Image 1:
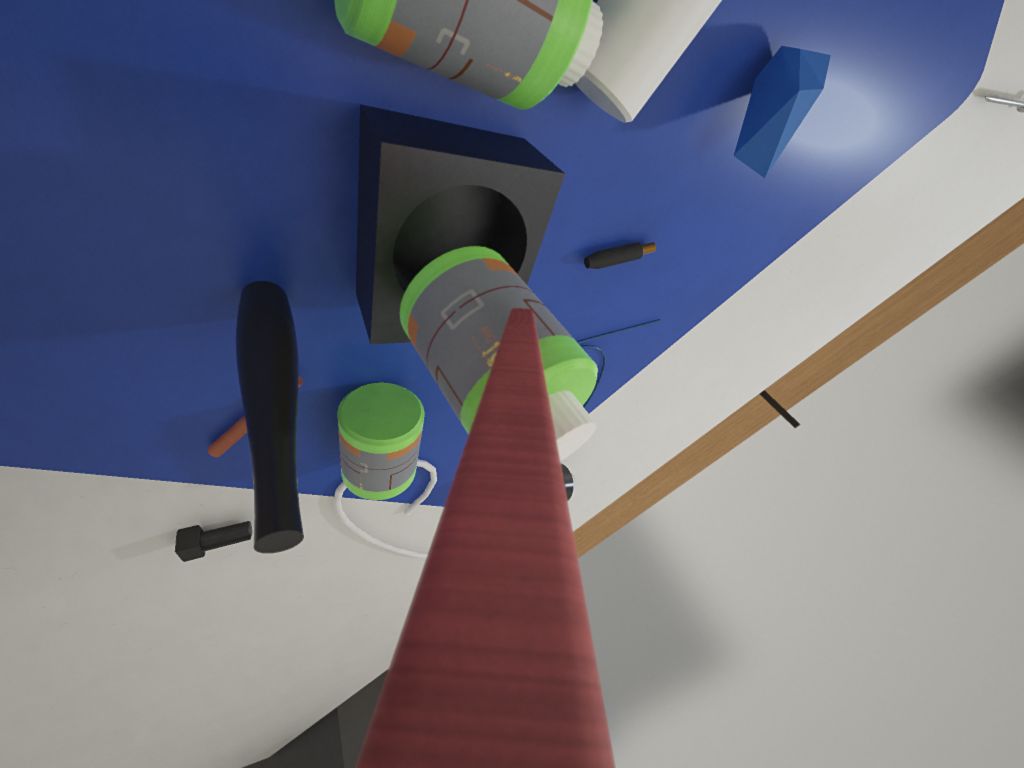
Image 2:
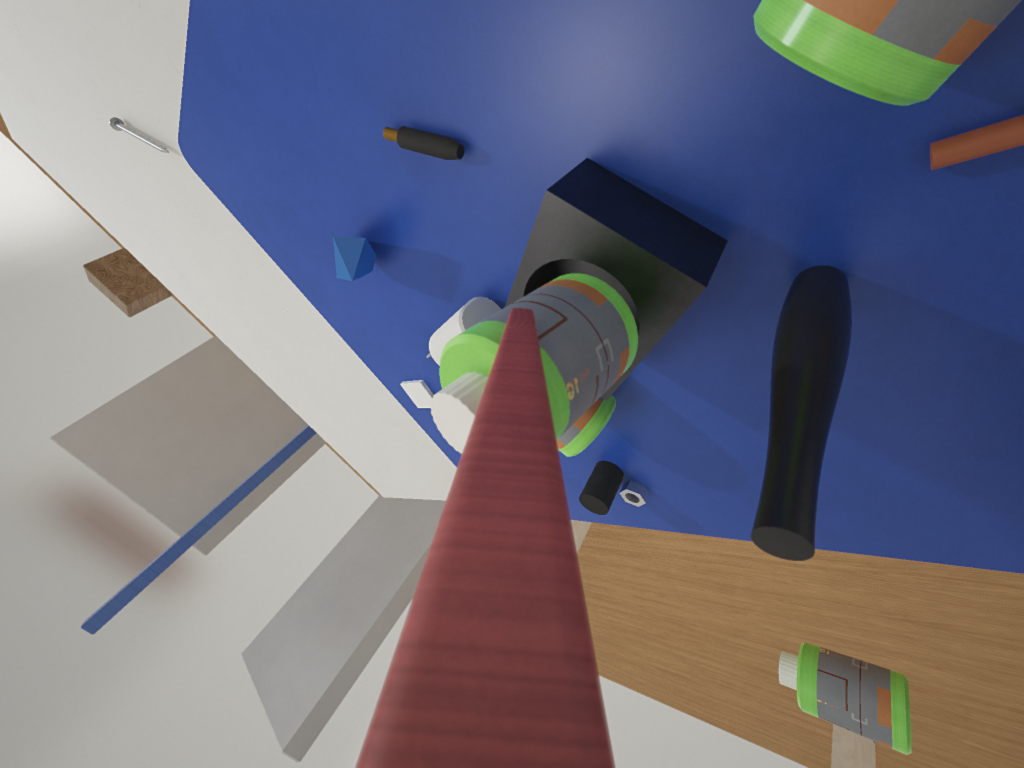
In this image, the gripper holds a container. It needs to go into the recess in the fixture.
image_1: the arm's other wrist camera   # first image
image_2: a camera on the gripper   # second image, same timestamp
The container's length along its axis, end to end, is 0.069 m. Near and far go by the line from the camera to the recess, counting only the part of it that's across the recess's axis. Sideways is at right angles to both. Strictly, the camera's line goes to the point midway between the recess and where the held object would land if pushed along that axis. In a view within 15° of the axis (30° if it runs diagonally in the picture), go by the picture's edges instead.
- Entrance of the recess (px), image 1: [463, 256]
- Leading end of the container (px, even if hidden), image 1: [455, 296]
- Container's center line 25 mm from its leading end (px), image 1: [489, 343]
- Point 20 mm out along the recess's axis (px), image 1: [482, 286]
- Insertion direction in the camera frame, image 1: [-0.39, -0.71, 0.59]
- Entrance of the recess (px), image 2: [577, 317]
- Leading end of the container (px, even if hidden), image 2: [585, 328]
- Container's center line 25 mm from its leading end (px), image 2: [547, 357]
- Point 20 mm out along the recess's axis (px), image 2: [556, 345]
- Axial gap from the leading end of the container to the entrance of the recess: 12.6 mm
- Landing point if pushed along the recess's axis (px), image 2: [598, 310]
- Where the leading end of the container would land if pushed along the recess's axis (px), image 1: [444, 277]
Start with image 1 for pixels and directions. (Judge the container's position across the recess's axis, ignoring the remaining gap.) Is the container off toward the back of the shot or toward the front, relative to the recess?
Toward the back
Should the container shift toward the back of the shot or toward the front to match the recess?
Toward the front
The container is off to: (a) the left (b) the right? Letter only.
a
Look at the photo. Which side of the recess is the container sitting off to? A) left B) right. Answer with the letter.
A
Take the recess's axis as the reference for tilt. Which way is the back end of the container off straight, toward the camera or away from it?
Away from the camera, by 10°.
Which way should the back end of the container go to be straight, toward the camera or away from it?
Toward the camera, by 10°.
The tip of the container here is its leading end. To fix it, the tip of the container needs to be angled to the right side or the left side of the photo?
It needs to be angled to the right side.
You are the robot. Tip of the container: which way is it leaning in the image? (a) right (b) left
b
